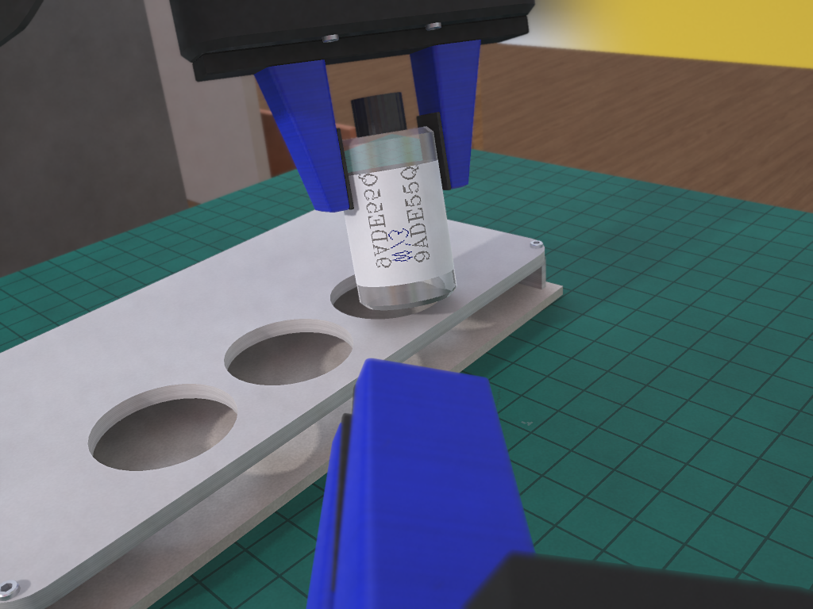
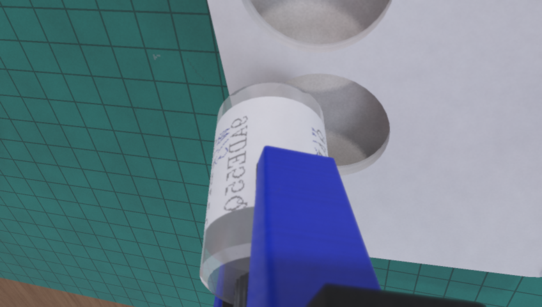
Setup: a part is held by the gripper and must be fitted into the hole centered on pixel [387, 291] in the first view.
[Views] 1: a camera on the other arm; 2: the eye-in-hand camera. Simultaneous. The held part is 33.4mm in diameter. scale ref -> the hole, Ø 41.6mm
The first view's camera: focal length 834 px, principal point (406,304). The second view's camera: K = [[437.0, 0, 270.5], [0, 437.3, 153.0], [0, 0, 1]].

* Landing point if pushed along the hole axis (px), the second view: (273,111)
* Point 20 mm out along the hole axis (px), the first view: (382,240)
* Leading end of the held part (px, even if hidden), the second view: (270,118)
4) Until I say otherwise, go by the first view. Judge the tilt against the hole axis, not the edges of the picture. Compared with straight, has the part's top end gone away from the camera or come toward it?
Away
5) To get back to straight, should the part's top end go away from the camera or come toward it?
Toward
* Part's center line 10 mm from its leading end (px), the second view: (270,141)
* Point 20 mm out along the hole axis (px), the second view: (312,171)
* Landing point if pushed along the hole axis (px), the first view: (410,309)
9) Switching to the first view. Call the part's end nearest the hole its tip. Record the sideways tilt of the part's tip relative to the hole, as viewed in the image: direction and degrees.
Right, 4°
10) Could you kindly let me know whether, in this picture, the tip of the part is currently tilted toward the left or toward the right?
The tip is tilted toward the right.
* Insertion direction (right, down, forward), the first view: [0.08, 0.88, 0.46]
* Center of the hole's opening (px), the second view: (323,129)
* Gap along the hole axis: 4.2 mm
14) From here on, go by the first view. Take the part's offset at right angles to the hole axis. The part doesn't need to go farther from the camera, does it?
Yes, it does.
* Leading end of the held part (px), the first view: (409,298)
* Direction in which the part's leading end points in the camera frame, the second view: [0.00, -0.75, 0.66]
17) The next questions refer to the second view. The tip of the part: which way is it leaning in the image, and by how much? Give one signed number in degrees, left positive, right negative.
15°
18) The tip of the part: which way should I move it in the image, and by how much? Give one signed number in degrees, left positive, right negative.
-15°
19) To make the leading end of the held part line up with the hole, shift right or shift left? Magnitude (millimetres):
Right, 17.4 mm
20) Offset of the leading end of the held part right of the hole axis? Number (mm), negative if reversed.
-17.4
